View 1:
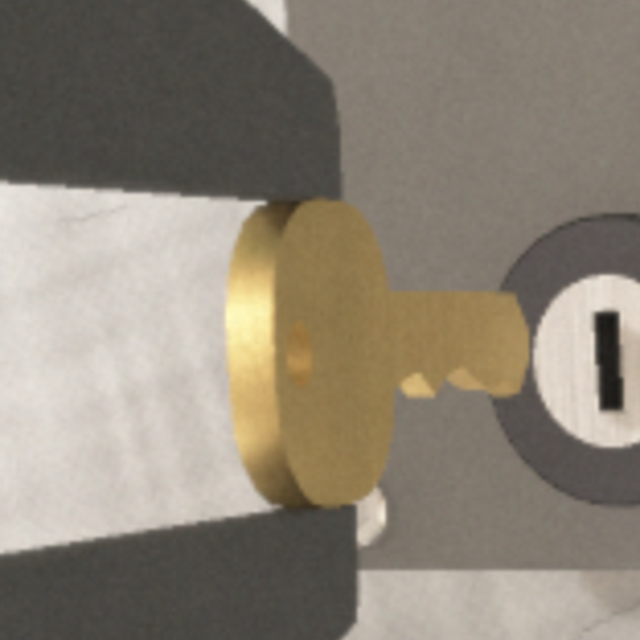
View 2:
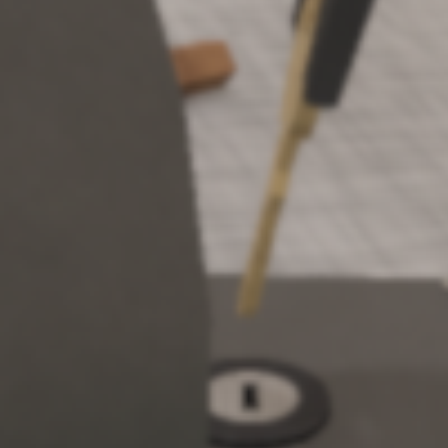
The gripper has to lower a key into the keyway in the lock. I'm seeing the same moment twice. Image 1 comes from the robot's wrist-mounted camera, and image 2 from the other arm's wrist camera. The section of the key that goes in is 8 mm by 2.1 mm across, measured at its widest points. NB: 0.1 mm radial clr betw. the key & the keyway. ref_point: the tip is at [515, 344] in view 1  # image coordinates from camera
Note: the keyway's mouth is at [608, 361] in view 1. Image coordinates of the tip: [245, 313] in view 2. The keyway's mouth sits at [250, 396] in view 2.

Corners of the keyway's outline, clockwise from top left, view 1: [592, 311], [618, 309], [625, 411], [599, 412]
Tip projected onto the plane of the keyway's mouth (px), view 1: [596, 334]

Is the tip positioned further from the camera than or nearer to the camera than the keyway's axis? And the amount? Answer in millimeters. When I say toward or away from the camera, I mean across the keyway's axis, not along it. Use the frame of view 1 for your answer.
1 mm further

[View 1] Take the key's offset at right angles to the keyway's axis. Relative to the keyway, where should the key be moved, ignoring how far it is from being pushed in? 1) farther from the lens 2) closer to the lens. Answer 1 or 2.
2
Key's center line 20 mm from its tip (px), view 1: [422, 348]
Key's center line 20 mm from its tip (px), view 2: [276, 190]
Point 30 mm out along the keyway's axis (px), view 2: [256, 216]

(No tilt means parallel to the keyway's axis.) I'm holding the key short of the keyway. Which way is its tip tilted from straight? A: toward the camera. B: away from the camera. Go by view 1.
B

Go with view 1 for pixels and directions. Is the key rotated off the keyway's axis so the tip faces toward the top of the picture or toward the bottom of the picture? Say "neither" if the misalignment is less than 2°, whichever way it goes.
neither

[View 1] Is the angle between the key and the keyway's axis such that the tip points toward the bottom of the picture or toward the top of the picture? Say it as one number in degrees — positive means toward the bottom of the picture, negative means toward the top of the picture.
1

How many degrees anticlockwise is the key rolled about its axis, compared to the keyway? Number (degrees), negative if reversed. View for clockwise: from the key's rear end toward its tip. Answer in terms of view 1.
0
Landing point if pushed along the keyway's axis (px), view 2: [242, 388]
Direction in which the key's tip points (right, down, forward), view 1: [0.31, -0.03, 0.95]
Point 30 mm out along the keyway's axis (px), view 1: [411, 388]

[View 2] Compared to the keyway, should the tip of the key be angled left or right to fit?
Right.
